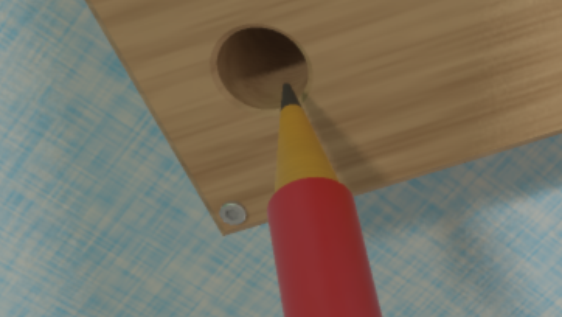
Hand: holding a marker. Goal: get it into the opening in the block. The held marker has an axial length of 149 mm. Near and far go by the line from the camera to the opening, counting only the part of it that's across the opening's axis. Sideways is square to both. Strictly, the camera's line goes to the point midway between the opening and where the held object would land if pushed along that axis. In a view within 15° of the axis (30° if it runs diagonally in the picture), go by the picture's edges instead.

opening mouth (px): (262, 71)
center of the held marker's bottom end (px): (286, 85)
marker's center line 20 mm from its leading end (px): (301, 159)
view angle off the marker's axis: 38 degrees
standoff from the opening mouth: 5.1 mm
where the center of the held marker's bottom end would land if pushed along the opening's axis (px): (290, 74)
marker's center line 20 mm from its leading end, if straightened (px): (267, 134)

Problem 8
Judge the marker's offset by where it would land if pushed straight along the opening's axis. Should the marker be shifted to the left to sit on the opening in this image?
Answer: Yes

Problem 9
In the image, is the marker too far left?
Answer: No

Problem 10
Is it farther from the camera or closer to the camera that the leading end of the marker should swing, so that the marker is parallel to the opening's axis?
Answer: farther

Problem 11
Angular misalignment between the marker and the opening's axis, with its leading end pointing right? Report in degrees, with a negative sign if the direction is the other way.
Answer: -19

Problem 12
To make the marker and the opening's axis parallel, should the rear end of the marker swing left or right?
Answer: left
